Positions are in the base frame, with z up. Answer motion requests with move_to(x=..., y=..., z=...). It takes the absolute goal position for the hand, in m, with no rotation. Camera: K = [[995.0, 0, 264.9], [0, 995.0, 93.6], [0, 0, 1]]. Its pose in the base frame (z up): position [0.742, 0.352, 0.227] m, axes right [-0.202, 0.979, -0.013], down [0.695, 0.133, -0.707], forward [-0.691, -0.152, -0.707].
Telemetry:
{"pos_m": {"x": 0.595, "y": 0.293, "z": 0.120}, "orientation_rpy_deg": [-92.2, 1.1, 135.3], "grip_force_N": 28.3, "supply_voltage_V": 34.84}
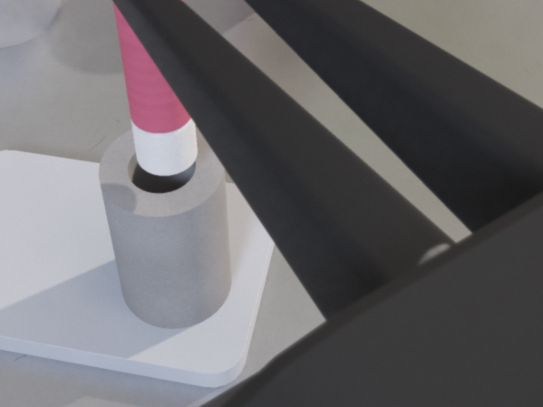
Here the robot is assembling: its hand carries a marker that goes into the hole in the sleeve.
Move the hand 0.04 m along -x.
move_to(x=0.555, y=0.293, z=0.120)
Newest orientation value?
[-92.2, 1.1, 135.3]
